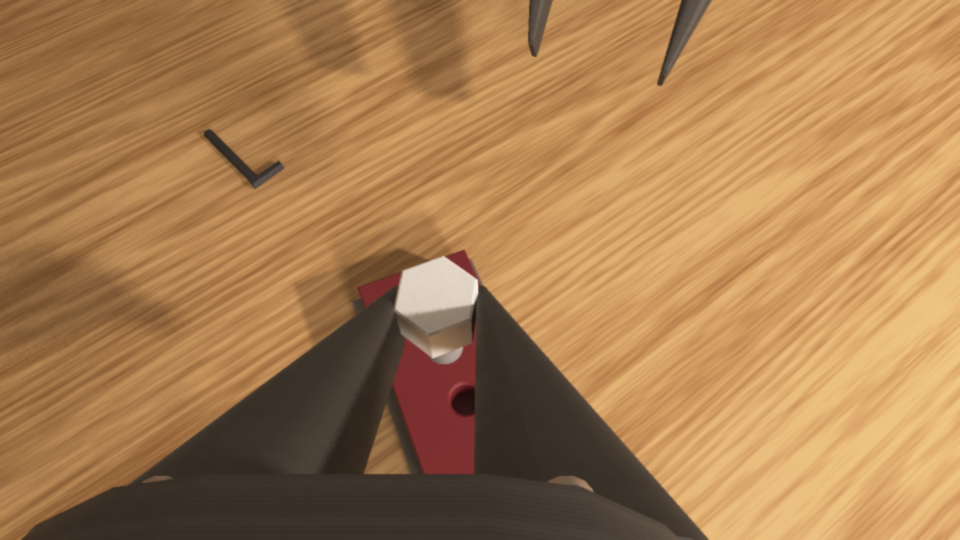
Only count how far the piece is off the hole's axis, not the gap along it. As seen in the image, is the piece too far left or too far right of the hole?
Too far left
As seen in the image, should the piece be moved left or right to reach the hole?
Right
